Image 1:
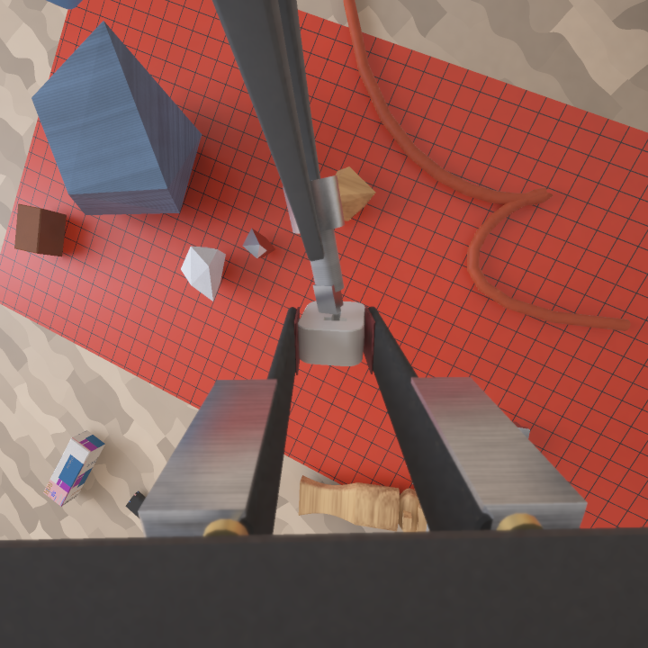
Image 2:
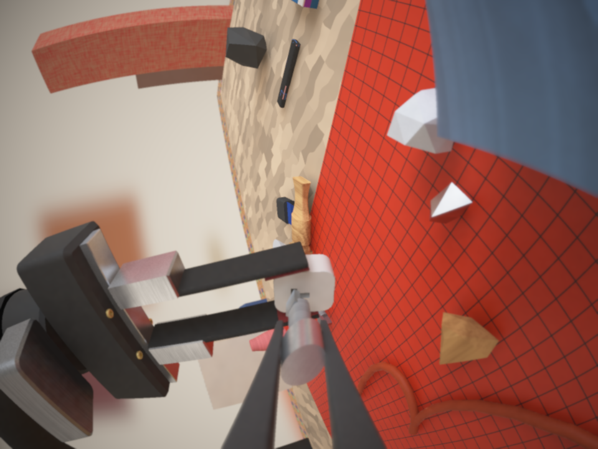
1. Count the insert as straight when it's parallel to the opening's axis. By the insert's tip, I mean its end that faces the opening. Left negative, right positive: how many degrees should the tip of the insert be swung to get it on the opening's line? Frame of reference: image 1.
-10°
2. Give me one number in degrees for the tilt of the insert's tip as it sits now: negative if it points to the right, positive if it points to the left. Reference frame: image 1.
-10°
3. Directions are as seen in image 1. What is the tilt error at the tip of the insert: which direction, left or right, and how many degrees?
Right, 10°
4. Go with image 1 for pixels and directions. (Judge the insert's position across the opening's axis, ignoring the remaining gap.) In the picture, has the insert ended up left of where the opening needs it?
Yes
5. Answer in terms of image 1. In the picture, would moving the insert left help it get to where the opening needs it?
No
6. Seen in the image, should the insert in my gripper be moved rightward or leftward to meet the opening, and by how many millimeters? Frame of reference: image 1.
Rightward, 0.8 mm
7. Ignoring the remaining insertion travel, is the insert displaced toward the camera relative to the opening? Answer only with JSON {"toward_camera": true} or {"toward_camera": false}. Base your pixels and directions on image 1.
{"toward_camera": true}
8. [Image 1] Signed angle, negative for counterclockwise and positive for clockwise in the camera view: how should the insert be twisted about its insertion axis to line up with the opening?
-27°
